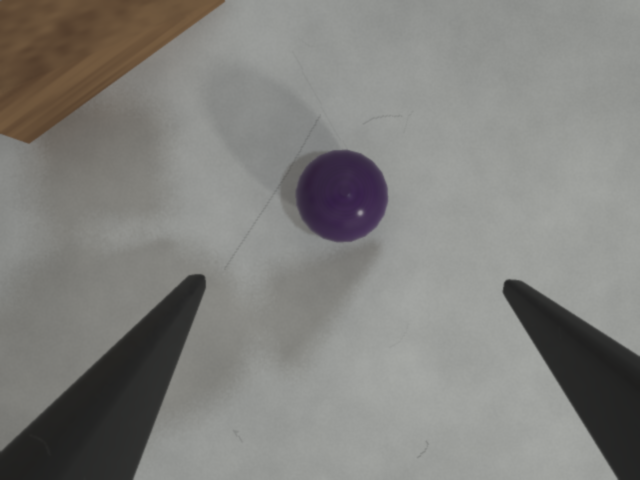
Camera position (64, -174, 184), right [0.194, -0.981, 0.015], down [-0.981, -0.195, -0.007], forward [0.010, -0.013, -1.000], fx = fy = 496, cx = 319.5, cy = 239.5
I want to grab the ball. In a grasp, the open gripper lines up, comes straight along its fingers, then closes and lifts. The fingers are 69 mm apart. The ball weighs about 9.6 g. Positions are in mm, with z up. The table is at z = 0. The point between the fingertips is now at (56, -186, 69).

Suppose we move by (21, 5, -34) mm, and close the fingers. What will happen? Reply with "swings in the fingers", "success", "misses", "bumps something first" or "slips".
misses
